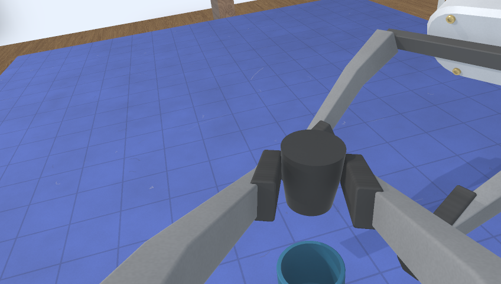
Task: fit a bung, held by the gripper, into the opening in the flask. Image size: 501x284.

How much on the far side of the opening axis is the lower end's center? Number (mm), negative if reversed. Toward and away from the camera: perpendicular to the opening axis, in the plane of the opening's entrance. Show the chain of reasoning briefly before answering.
Lower end at [309, 199], opening at [310, 266]
Gap along the axis ≈ 19.1 mm
Pushed straight in, it lands at [310, 229]
Its miss has a component of 37.0 px away from the camera
Scale that way ≈ 1.75 px/mm
Offset = 37.0 / 1.75 = 21.1 mm
Answer: 21.1
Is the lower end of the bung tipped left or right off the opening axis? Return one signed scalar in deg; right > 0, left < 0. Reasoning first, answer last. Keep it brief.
Lower end at [309, 199]
20 mm back along its center line: [311, 163]
If it were straight, that would be at [307, 163]
The difference has a component of 4.0 px right
At about 2.42 px/mm, that's 4.0 / 2.42 = 1.7 mm
Its top leans asin(1.7 / 20) = 5° that way, so its lower end points left
Answer: -5
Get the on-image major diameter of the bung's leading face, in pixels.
47 px
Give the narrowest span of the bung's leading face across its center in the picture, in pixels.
31 px
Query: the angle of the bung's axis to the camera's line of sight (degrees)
48°
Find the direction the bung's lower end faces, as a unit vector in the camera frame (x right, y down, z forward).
[0.03, 0.83, 0.55]
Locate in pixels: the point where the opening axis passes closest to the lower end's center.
[309, 235]
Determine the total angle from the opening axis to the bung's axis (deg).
5°
